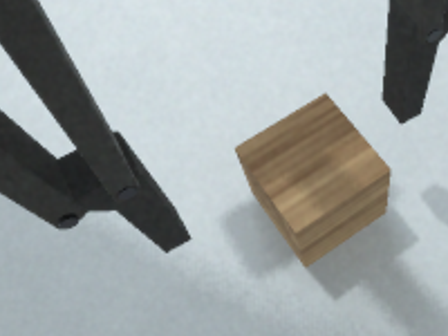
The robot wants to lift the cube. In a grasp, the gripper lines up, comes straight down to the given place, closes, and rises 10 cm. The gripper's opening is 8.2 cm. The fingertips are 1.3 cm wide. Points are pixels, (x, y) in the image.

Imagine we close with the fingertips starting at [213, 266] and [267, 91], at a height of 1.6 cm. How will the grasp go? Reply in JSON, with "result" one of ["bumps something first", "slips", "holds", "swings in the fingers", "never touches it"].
{"result": "slips"}
